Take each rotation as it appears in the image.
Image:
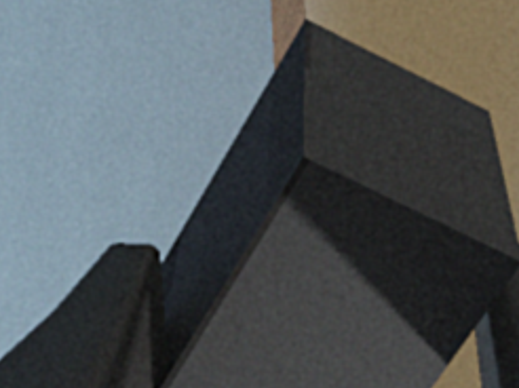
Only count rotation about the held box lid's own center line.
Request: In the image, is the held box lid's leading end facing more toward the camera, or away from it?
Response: away
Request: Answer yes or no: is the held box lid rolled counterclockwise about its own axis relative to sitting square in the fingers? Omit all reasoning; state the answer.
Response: no
